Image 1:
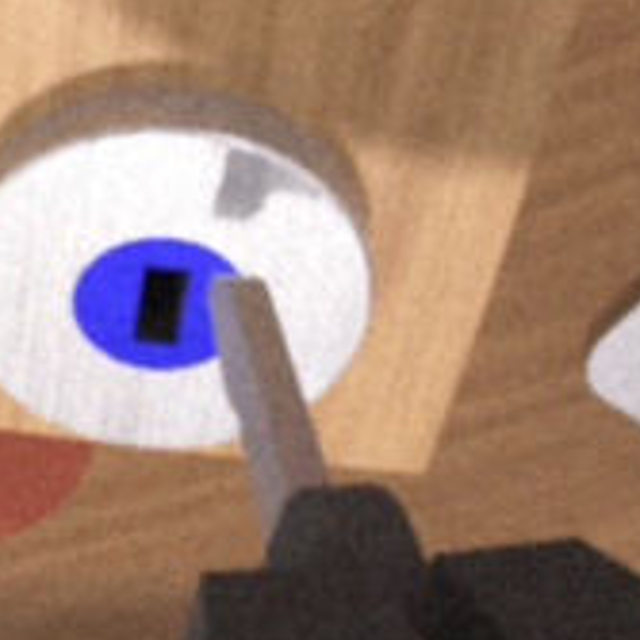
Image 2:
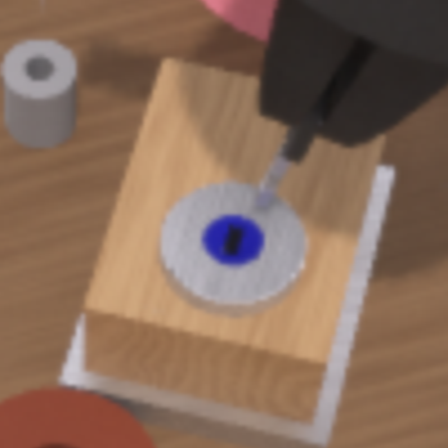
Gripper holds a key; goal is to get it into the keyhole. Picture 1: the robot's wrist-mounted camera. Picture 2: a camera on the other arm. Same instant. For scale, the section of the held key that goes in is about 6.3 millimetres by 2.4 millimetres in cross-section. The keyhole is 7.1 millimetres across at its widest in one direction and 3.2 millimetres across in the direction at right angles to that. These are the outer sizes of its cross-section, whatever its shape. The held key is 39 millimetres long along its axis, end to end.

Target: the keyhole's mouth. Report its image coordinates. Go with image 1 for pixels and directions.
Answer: (161, 306)
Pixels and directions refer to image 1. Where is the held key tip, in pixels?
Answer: (228, 285)
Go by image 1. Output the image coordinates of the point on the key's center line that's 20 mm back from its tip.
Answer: (300, 537)
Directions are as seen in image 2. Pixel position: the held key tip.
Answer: (261, 201)
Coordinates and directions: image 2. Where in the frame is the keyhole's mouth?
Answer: (233, 240)
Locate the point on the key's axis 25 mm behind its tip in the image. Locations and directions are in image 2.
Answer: (302, 122)
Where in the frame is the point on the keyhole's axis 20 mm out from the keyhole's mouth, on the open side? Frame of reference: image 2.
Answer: (242, 175)
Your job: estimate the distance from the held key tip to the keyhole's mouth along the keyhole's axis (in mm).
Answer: 4.9 mm
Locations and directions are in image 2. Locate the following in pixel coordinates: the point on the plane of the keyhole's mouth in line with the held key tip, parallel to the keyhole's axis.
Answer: (258, 217)
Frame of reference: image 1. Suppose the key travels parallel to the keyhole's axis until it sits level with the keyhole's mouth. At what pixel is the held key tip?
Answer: (228, 235)
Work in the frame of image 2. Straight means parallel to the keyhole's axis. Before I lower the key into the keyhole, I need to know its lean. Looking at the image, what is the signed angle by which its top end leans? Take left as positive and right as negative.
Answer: -12°
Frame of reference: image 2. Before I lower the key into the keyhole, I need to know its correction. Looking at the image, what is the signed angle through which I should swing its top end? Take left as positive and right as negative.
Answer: 12°
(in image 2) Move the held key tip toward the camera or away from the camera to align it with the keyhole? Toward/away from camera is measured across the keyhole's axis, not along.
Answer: toward
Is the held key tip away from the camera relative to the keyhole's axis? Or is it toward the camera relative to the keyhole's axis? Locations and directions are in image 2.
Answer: away
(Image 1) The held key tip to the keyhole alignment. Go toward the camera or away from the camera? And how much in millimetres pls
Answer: away, 6.2 mm
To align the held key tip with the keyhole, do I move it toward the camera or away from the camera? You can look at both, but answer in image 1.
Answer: away
